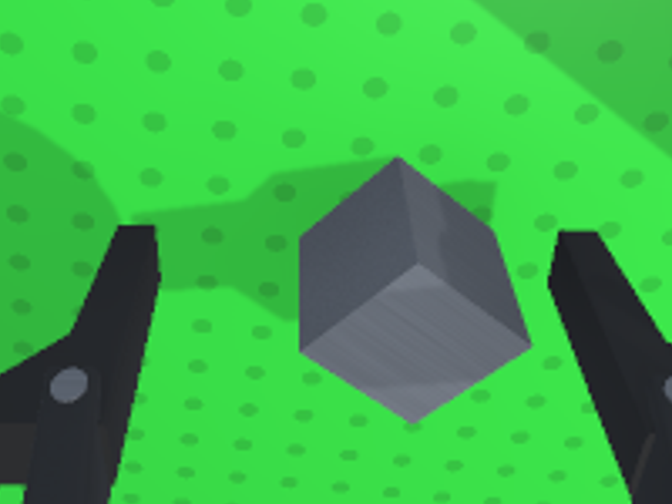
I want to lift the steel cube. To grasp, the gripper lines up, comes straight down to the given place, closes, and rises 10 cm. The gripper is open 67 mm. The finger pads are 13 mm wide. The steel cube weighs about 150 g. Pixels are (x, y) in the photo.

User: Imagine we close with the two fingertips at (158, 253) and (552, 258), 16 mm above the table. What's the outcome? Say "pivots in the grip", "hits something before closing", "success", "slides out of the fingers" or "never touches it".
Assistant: slides out of the fingers
